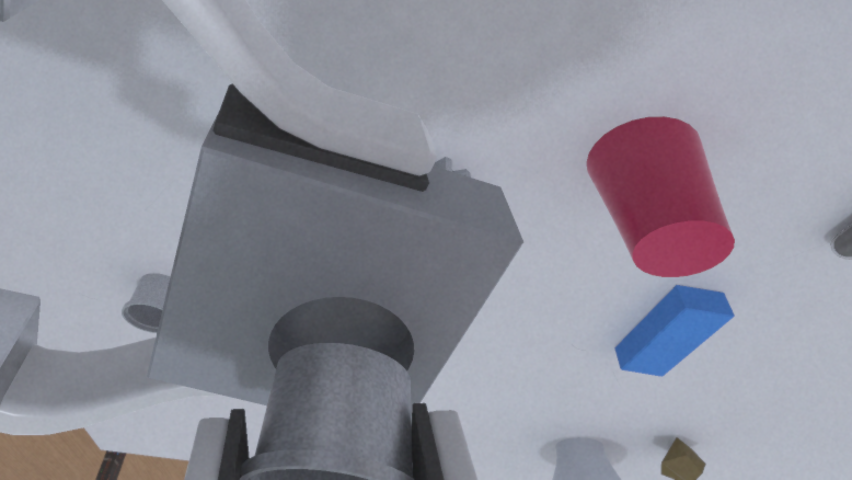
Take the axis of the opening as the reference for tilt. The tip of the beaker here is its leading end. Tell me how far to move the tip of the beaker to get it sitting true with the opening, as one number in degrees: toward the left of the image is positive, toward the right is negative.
4.8°

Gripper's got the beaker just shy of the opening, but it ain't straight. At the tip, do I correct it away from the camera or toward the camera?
Away

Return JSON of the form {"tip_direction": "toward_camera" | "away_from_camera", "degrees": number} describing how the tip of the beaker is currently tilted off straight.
{"tip_direction": "toward_camera", "degrees": 13.5}

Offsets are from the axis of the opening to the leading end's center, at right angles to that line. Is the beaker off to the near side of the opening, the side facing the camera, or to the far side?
far

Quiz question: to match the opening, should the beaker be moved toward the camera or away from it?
Toward it
